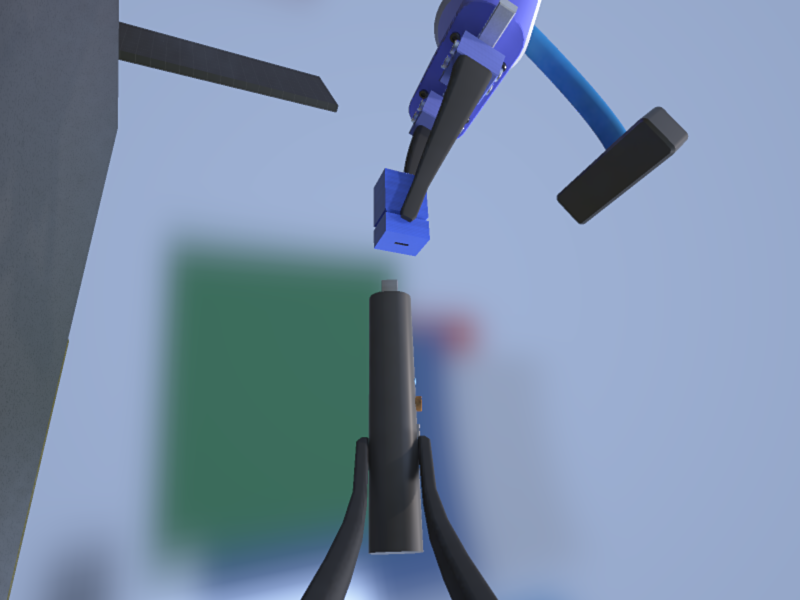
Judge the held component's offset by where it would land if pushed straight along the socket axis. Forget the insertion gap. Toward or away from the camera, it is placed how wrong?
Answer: Too much toward the camera

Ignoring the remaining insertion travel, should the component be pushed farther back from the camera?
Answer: Yes.

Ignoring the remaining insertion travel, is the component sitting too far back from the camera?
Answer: No.

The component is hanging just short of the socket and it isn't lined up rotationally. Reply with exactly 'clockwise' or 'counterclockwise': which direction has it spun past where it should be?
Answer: counterclockwise

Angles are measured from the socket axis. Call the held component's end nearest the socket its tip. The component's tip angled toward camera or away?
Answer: away

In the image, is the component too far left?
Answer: Yes

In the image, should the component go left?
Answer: No

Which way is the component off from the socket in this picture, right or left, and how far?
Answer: Left, 4.6 mm
